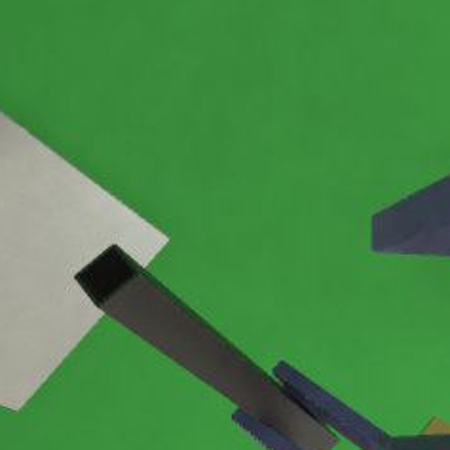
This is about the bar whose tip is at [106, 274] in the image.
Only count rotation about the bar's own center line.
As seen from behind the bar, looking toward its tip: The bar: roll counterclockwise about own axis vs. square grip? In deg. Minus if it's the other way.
11
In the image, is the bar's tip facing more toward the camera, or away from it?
toward
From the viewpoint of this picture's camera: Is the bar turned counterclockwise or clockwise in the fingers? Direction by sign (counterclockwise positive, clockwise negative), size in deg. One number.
-11
